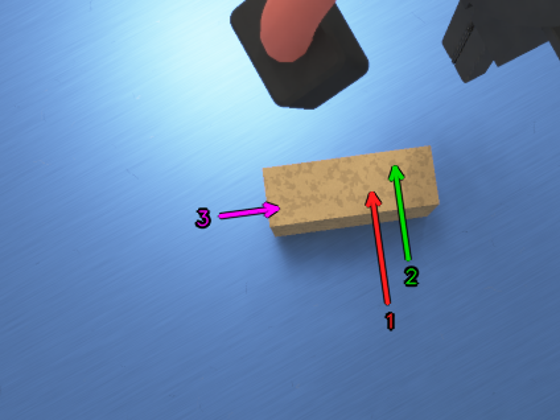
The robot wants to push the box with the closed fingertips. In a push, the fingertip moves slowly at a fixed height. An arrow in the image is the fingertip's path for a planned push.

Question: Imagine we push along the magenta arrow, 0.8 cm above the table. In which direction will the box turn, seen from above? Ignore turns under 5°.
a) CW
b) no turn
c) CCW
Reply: b
